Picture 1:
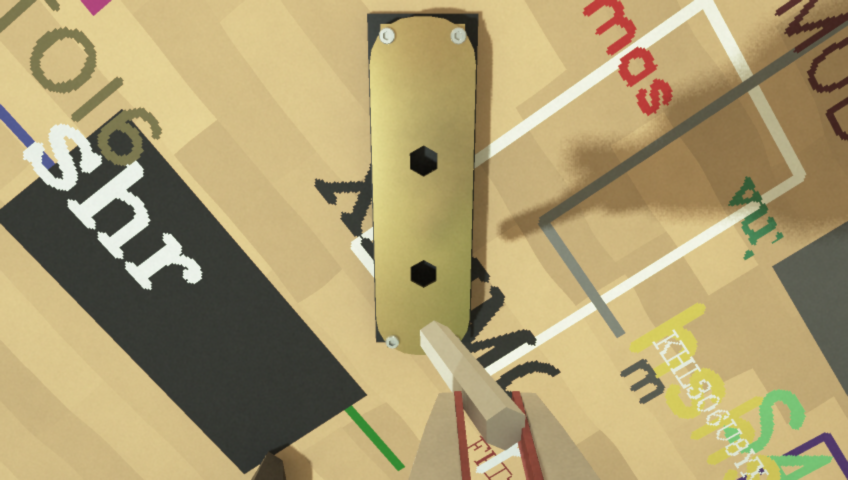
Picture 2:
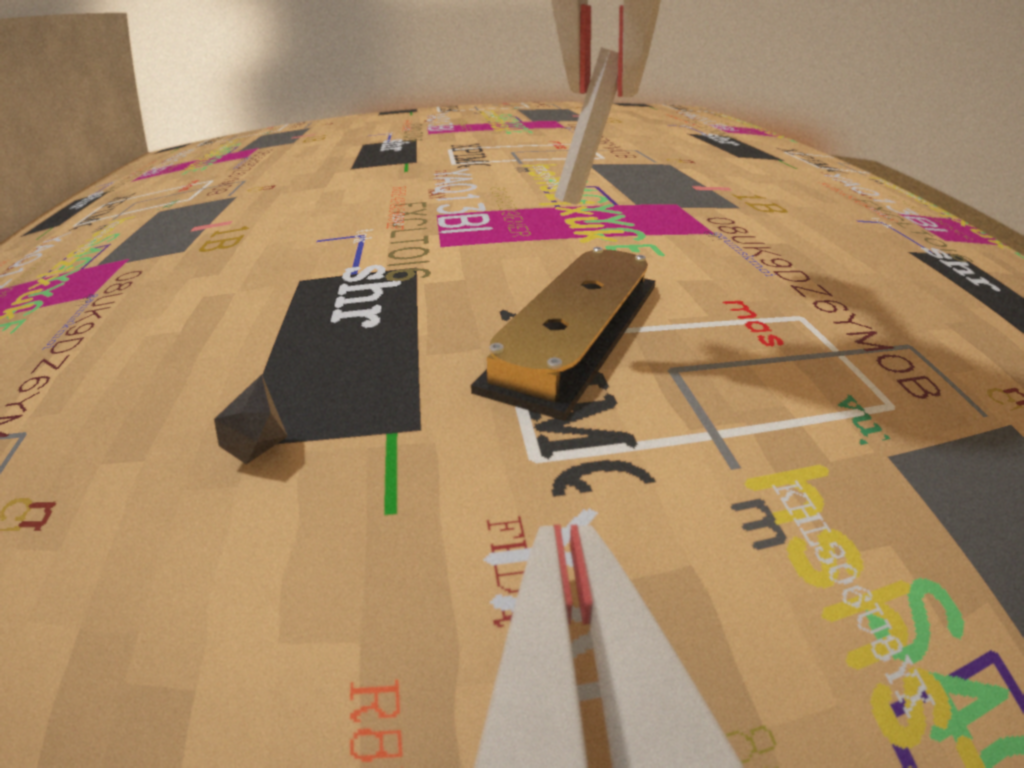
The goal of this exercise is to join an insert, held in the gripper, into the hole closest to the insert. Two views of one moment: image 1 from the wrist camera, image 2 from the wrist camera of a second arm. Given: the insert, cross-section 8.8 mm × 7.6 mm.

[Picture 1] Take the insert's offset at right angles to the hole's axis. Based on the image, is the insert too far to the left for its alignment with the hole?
No

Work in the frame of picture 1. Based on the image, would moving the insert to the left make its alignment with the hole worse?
No

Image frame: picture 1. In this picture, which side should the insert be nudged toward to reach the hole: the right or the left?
It should be nudged toward the left.

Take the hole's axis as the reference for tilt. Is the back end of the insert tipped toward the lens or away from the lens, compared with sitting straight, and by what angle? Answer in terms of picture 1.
Toward the lens, 7°

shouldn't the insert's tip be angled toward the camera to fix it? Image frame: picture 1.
yes

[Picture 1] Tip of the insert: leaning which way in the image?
Left

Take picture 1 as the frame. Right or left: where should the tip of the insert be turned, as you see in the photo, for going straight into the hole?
right

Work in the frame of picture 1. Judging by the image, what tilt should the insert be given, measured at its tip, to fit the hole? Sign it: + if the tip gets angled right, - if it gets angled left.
14°
